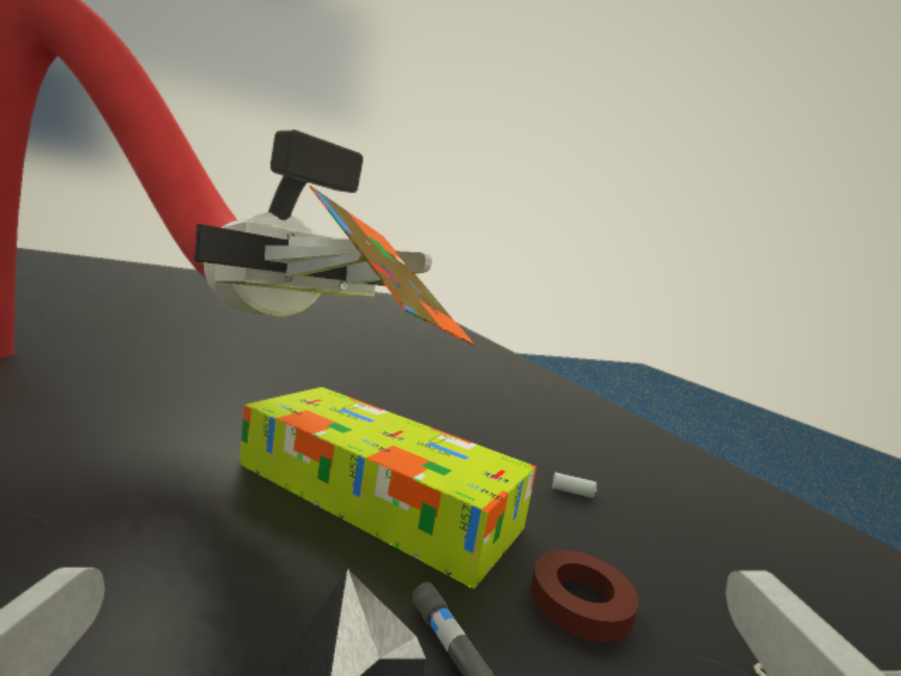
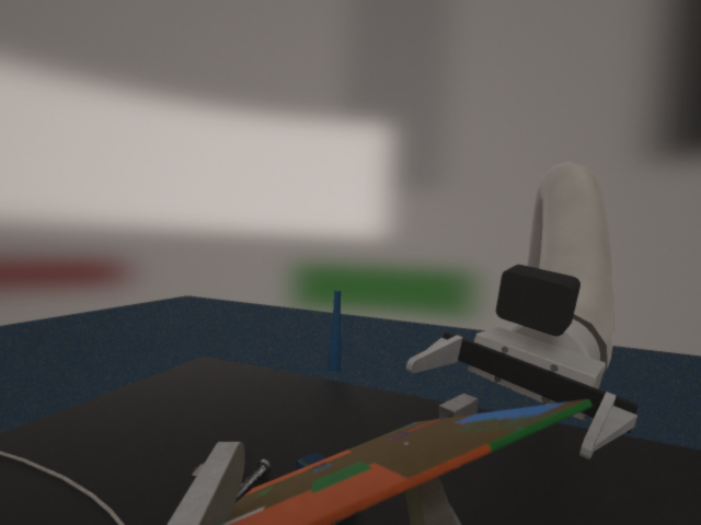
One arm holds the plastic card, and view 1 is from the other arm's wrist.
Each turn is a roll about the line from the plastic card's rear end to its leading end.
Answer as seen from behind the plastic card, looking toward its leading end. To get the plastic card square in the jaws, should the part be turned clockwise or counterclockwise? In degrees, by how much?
clockwise, 20°
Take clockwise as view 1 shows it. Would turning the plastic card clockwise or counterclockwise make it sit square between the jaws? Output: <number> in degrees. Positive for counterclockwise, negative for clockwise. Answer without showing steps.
+20
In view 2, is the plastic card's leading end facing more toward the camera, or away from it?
away
